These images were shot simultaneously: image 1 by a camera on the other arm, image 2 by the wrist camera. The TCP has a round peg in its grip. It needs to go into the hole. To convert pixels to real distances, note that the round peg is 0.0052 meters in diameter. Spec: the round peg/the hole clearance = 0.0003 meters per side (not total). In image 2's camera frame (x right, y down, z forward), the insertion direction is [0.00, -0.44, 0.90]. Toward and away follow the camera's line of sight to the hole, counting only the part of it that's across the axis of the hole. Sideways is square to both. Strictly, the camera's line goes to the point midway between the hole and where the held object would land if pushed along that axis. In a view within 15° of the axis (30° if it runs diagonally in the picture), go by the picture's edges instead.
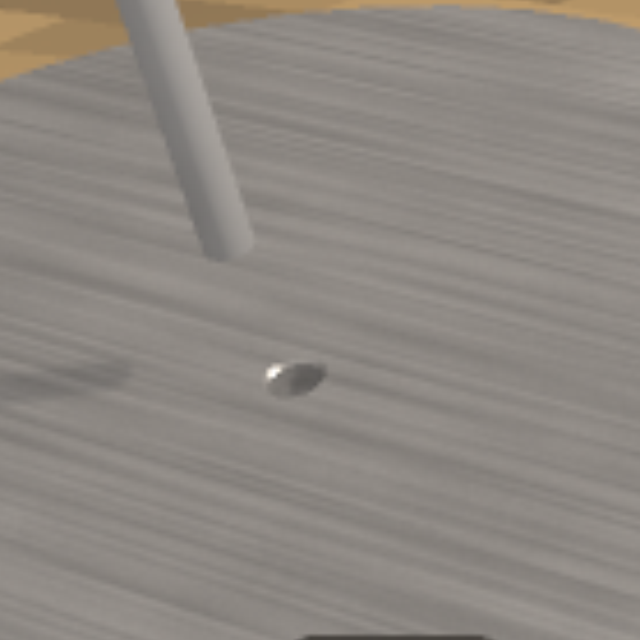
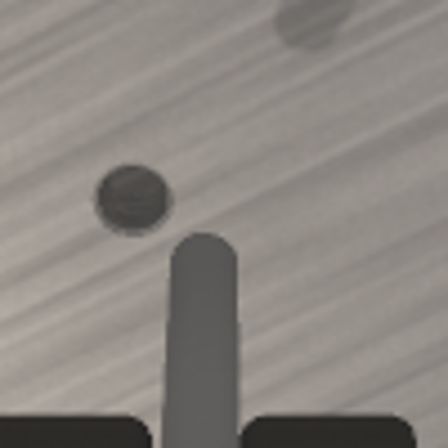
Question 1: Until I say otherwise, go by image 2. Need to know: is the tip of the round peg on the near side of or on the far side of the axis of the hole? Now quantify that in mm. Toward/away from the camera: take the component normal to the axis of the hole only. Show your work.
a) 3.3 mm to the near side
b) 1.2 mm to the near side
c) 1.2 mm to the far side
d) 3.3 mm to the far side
Image 2: leading end at (204, 263), hole at (133, 200)
Image 1: leading end at (229, 246), hole at (294, 377)
Let g be the gap along the axis, d the offset away from image 2's camera, and s the offset to the right in image 2
s ≈ 5.8 mm
In image 2 it looks 4.3 mm out along the axis: 0.41 g + 0.91 d - 0.03 s = 4.3
In image 1 it looks 14.3 mm out along the axis: 0.83 g + 0.07 d + 0.55 s = 14.3
Solving: g = 13.5 mm, d = -1.2 mm
Answer: b
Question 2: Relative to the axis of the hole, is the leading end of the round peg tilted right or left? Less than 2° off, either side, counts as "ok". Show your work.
Leading end at (204, 263)
20 mm back along its center line: (201, 391)
If it were straight, that would be at (201, 391)
The difference has a component of 0.0 px right
At about 14.7 px/mm, that's 0.0 / 14.7 = 0.0 mm
Its back end leans asin(0.0 / 20) = 0° that way
Answer: ok
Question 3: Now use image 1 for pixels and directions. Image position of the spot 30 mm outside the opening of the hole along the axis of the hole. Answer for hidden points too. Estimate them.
(209, 125)
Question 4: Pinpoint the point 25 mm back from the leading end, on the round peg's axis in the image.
(154, 27)
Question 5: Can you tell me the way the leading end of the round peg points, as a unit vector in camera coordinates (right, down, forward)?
[0.14, 0.78, 0.61]
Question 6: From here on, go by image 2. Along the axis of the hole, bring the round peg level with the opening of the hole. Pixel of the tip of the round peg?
(205, 191)
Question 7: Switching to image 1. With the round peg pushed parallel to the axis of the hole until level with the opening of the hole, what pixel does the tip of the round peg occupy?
(266, 354)
